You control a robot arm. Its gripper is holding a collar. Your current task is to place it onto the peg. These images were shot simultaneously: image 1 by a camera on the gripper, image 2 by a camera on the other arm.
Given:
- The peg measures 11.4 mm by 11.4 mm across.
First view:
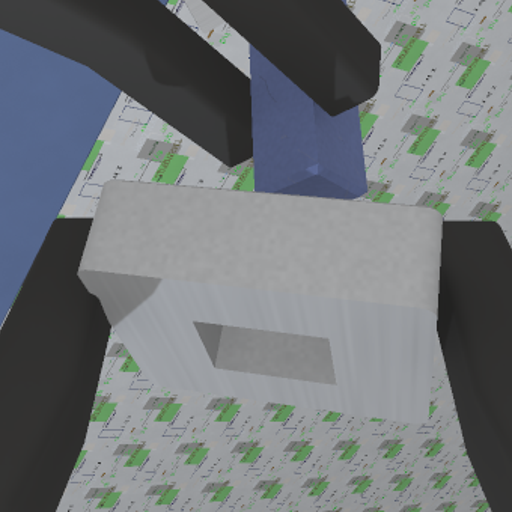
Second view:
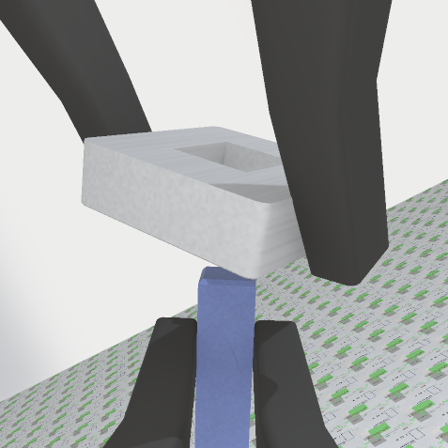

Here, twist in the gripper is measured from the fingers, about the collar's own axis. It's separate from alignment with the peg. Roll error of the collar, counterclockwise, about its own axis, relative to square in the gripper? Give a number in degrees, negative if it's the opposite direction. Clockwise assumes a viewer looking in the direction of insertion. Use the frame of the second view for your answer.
+6
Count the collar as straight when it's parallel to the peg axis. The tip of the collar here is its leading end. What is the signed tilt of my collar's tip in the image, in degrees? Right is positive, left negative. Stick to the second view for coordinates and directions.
-7°
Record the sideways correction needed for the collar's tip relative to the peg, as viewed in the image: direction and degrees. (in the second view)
Right, 7°
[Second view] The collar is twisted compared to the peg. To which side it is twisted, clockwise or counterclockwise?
Clockwise
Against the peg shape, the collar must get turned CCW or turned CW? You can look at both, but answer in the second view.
CCW
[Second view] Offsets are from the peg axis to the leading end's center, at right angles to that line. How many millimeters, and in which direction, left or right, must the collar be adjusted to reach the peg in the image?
0.8 mm, right
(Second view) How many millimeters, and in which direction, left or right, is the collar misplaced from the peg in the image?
0.8 mm, left
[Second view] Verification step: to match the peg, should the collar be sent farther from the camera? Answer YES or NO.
YES
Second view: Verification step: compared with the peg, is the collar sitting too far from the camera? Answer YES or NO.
NO
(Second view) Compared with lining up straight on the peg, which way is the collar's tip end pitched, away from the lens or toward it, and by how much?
Away from the lens, 9°
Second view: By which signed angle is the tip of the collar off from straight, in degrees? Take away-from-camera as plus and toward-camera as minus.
+9°
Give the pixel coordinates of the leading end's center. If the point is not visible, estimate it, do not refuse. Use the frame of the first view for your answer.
[281, 266]
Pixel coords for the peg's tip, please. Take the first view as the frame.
[311, 196]
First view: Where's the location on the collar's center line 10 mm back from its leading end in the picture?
[269, 341]
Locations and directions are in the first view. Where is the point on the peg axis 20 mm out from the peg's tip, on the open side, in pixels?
[321, 335]
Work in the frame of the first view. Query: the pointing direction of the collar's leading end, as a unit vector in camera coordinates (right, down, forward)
[0.20, -0.81, 0.55]
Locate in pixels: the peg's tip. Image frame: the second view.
[228, 273]
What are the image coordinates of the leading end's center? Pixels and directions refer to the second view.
[225, 216]
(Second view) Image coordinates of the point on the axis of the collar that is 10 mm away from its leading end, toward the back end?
[234, 164]
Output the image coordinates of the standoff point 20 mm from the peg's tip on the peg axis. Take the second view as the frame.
[231, 175]
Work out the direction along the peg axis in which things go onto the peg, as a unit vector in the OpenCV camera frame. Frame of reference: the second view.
[-0.02, 0.97, 0.24]
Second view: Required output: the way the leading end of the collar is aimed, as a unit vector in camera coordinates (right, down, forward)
[-0.13, 0.91, 0.39]
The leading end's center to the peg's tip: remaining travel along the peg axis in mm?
13.2 mm
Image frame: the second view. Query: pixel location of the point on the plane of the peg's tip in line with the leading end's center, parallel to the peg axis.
[223, 284]
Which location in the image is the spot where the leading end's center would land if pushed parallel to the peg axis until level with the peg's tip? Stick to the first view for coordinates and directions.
[276, 175]
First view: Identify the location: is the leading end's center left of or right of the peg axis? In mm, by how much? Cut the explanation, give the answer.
left, 4.6 mm
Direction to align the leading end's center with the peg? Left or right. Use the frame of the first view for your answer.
right
